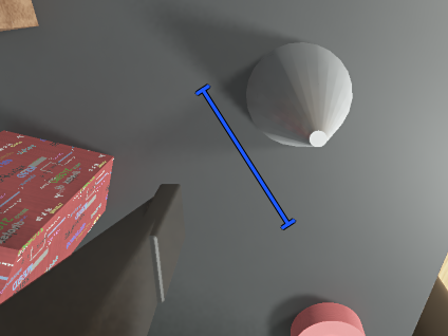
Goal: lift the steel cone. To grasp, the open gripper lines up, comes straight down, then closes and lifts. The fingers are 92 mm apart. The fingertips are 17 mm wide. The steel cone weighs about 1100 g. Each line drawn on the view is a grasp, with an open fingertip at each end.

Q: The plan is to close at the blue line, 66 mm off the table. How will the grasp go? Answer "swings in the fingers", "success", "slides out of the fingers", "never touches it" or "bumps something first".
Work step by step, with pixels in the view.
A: Open fingertips: (202, 89) and (288, 224)
Way in: clear.
Between the pads: nothing. They close 19 mm to the side of it.
Answer: never touches it
